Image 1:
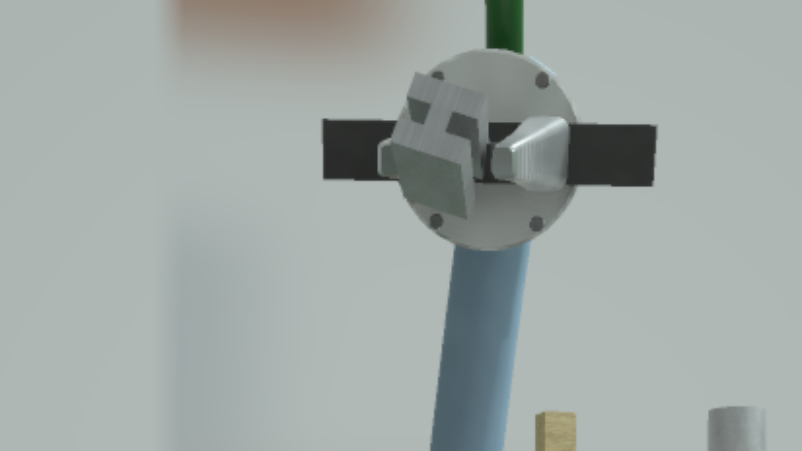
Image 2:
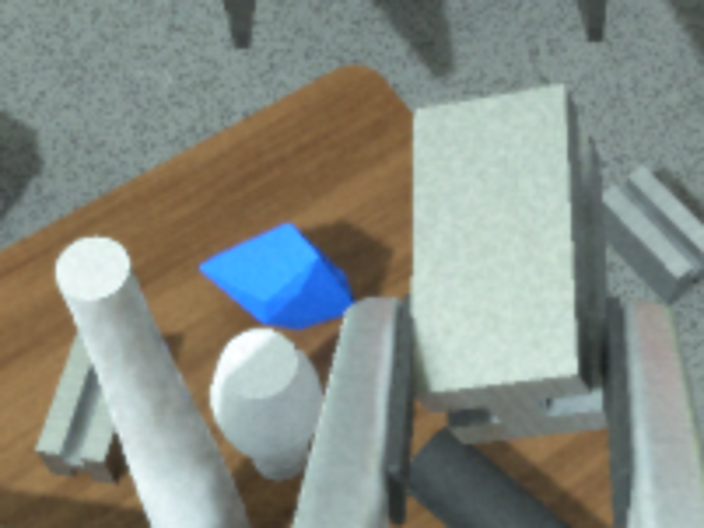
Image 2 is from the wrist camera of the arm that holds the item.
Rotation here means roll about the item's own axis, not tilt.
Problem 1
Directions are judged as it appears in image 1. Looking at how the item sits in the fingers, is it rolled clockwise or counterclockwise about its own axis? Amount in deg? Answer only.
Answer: 16.5 degrees clockwise
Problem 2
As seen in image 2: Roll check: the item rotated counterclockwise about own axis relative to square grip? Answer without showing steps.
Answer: Yes
